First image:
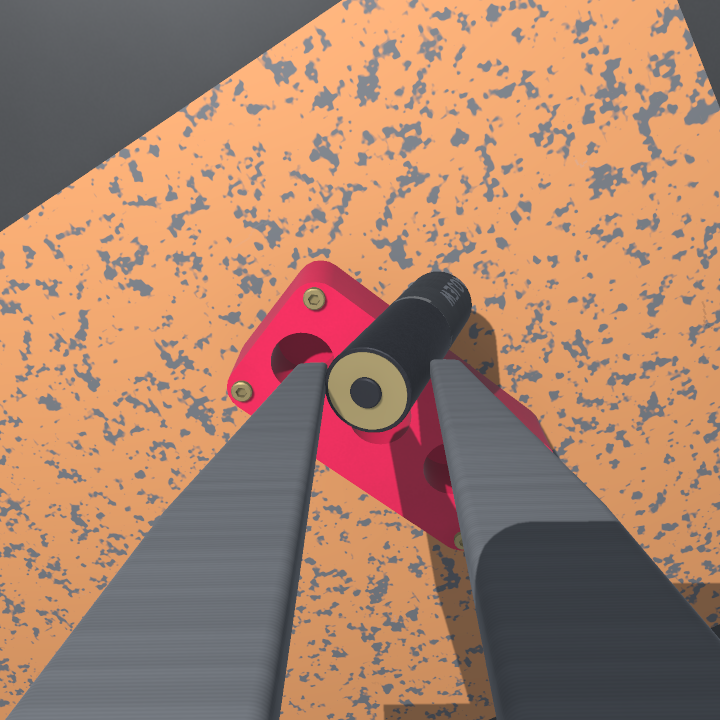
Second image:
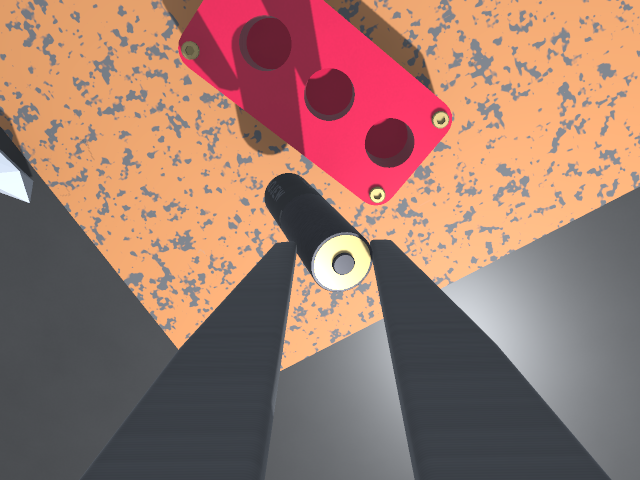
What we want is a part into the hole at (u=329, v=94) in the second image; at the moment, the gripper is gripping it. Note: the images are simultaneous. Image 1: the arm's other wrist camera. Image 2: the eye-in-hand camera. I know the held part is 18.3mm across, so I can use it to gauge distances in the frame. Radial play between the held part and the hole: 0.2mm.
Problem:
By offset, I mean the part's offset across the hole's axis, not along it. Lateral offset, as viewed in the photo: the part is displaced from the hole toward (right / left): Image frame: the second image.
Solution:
Left
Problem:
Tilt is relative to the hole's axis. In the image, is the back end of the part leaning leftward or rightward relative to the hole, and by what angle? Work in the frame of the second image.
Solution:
Rightward, 18°
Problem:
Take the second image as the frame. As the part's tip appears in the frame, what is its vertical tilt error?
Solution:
Tip tilted up
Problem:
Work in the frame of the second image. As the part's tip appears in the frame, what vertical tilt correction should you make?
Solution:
Tip tilted down
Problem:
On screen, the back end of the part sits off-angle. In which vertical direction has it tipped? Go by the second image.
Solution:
Down
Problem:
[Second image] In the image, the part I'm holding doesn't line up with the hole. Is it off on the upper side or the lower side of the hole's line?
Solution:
lower
